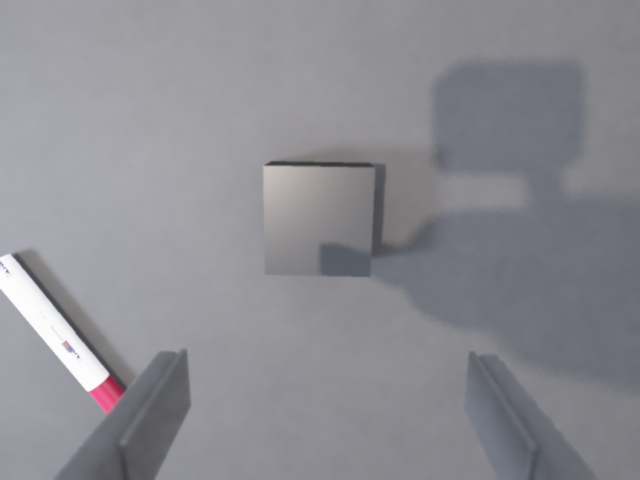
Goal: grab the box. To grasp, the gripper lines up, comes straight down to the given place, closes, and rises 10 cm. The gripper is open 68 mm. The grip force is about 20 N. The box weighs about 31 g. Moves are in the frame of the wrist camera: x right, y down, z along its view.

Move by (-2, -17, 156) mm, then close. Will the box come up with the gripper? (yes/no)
yes
